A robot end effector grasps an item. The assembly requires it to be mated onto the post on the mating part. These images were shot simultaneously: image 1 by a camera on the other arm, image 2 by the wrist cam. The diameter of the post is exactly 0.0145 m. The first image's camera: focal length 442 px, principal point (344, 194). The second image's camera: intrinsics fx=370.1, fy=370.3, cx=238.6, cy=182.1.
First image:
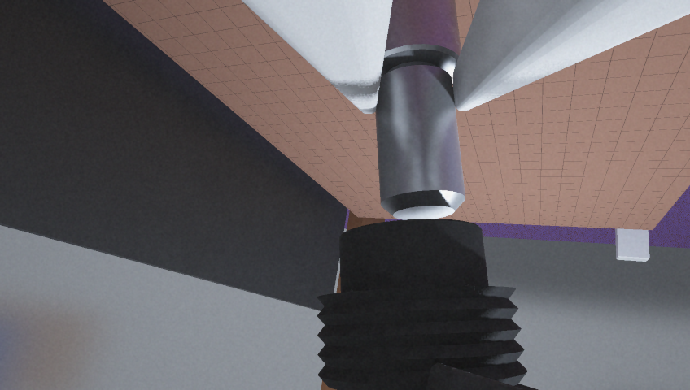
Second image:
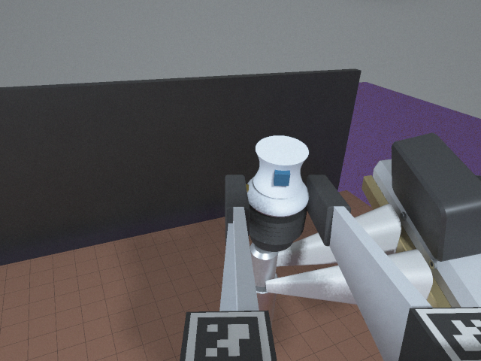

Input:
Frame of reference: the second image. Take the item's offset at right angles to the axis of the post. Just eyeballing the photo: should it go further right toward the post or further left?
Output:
It should go further left.
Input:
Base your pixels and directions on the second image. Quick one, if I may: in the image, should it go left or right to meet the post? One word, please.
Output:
left
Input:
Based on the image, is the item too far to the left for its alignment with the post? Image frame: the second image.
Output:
No
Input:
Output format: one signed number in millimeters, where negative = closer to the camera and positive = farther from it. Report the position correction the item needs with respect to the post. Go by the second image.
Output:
-4.0
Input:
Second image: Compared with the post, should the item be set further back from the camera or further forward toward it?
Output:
Further forward
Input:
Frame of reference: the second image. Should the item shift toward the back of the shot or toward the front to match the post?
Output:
Toward the front
